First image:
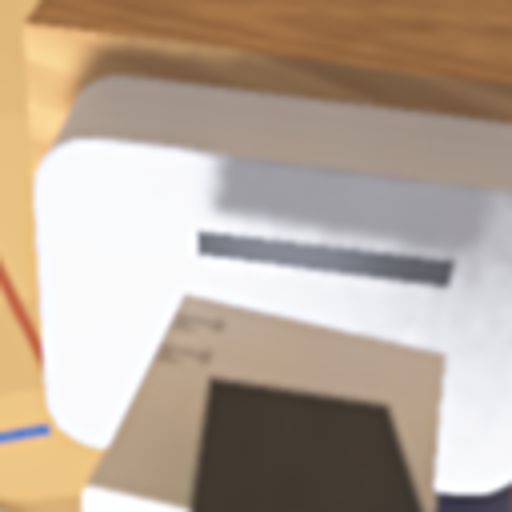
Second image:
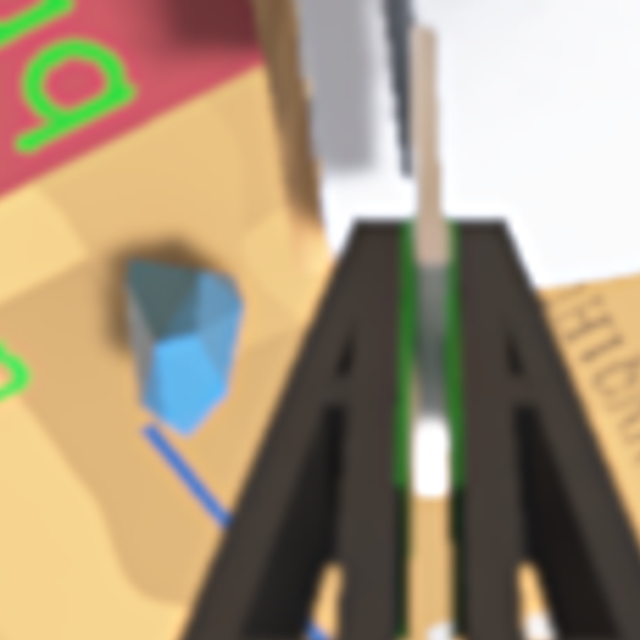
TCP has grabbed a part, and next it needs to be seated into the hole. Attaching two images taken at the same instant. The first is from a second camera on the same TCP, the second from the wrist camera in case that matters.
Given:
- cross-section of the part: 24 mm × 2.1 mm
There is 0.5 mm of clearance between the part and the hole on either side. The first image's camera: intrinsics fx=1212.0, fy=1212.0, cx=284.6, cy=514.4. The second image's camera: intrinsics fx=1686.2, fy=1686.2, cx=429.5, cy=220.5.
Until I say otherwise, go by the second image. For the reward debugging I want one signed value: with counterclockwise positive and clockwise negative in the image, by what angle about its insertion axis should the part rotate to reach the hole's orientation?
4.8°
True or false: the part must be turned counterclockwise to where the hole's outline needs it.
True
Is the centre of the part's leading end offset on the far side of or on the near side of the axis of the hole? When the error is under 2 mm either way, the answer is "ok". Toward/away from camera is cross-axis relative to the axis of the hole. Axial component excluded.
ok
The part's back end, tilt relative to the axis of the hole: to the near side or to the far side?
far side
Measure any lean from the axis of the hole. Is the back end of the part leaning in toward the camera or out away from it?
away
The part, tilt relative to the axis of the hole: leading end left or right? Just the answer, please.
right
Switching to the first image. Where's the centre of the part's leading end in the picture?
(313, 331)
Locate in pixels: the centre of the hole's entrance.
(324, 258)
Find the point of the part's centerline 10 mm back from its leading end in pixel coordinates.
(298, 385)
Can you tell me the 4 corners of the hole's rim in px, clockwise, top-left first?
(196, 228), (455, 261), (449, 288), (195, 256)
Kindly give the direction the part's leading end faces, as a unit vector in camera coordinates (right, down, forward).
[0.14, -0.57, 0.81]
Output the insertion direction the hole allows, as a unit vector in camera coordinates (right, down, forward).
[0.09, -0.68, 0.73]
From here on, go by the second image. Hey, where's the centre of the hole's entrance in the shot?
(404, 71)
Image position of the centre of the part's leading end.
(424, 137)
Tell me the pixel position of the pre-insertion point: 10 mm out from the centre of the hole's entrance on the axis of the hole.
(419, 124)
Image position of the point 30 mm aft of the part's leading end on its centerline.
(430, 366)
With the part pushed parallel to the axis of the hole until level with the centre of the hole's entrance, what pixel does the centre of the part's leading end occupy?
(405, 72)
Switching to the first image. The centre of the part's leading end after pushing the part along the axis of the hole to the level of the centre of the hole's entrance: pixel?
(322, 259)
